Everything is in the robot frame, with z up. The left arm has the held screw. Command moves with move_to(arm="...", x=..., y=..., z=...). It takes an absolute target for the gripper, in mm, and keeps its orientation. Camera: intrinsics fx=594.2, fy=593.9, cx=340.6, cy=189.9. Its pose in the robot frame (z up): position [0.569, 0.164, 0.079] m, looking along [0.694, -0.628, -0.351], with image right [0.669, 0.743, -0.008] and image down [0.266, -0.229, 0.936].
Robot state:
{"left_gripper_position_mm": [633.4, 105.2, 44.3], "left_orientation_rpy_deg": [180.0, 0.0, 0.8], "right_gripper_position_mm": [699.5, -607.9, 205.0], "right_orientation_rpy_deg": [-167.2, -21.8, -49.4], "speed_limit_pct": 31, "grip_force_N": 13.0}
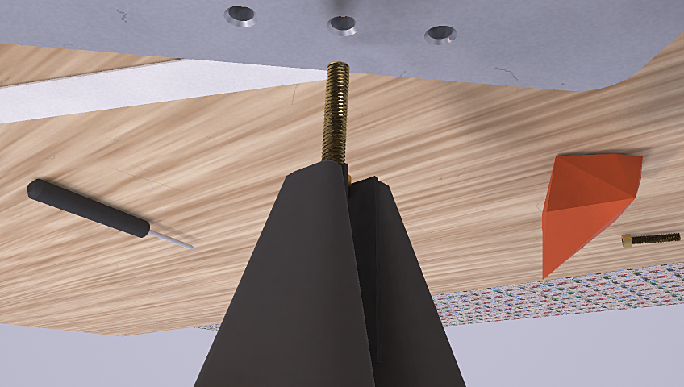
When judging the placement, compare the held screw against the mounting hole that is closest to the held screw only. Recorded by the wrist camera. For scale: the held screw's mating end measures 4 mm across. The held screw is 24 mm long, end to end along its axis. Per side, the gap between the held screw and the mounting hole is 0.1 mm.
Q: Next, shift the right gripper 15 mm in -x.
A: move_to(arm="right", x=684.5, y=-607.9, z=205.0)
